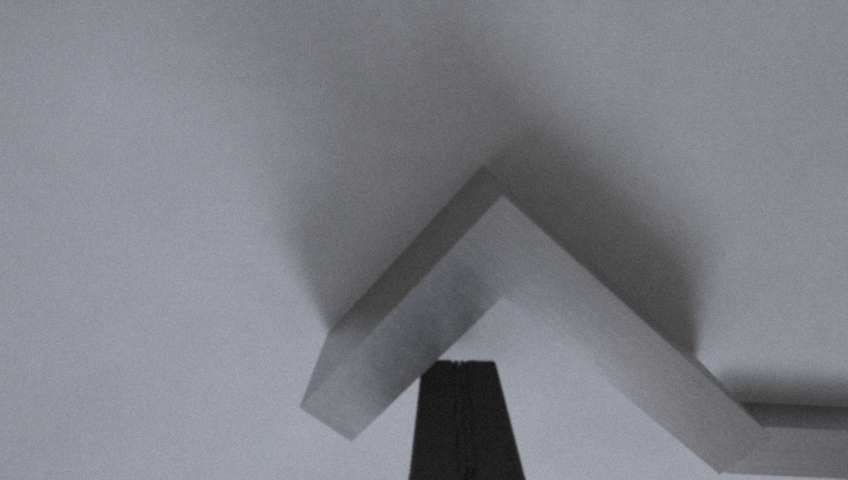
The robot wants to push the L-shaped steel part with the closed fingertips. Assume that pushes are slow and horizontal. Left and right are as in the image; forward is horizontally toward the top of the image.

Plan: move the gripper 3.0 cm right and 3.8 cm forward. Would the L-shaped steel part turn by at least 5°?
No.
